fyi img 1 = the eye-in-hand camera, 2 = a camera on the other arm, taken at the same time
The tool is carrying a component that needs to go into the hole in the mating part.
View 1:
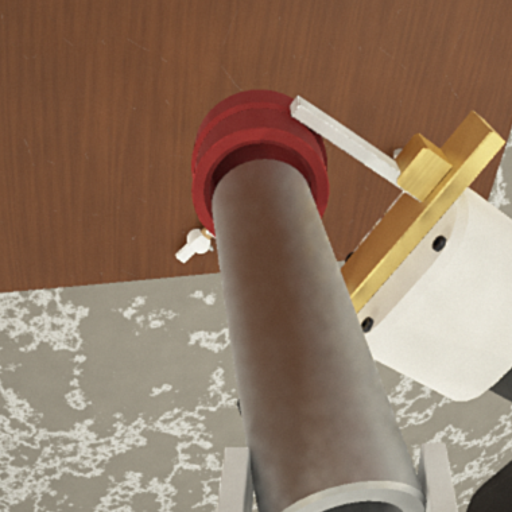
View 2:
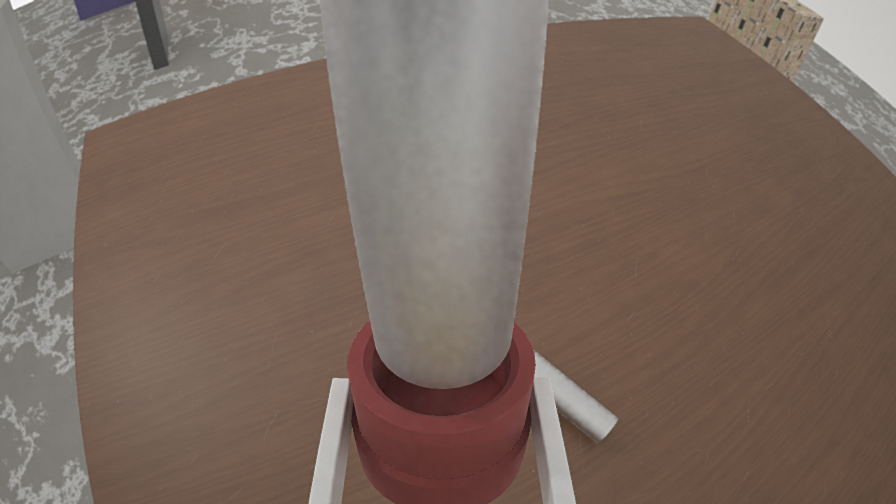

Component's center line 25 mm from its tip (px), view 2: [439, 228]
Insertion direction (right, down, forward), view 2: [-0.01, 0.83, 0.56]
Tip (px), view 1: [261, 203]
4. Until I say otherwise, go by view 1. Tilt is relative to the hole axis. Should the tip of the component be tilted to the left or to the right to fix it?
The tip should be tilted to the right.
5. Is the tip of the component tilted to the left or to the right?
The tip is tilted to the left.
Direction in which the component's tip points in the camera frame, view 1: [-0.22, -0.57, 0.79]
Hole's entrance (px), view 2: [441, 354]
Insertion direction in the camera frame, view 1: [-0.12, -0.49, 0.86]
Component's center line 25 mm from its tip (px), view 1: [275, 259]
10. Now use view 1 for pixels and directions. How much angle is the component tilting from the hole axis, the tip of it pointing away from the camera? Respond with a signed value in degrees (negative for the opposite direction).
-6
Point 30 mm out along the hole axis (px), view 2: [441, 225]
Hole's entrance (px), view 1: [260, 193]
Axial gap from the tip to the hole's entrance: 0.69 cm
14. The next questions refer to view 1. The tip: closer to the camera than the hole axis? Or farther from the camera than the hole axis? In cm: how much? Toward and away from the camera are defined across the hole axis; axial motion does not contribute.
0.03 cm closer
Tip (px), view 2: [442, 330]
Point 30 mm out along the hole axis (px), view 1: [263, 247]
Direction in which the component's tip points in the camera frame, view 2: [0.01, 0.74, 0.68]
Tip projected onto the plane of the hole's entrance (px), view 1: [261, 192]
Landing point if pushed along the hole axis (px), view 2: [442, 354]
